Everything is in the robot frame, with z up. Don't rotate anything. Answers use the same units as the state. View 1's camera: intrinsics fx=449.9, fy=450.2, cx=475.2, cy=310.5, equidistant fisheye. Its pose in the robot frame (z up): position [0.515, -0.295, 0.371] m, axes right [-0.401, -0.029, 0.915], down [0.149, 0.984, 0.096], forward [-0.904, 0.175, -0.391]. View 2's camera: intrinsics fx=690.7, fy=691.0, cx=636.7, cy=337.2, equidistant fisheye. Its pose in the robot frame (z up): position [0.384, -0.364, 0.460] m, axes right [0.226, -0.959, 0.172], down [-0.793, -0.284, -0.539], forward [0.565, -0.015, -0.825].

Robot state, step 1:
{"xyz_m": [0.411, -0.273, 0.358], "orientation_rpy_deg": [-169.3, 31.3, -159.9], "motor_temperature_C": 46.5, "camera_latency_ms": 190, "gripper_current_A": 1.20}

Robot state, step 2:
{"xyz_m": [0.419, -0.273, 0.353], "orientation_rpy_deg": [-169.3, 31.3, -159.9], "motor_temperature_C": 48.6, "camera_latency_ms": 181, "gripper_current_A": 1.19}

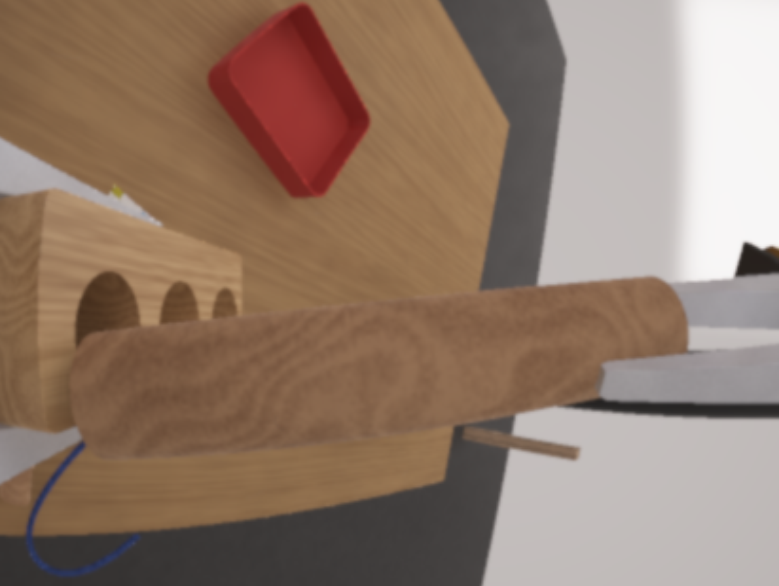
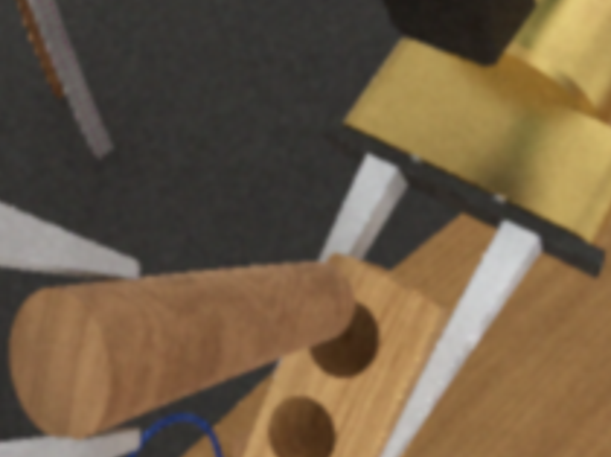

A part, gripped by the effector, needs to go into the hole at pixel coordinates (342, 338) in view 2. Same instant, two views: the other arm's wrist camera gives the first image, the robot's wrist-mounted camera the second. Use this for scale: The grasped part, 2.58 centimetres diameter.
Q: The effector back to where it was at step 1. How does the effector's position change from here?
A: [-0.008, 0.000, 0.005]
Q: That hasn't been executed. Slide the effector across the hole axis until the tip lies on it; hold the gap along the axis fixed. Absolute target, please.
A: [0.411, -0.284, 0.348]
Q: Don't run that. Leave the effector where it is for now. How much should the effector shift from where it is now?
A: [0.000, 0.000, 0.000]
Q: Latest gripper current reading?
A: 1.19 A
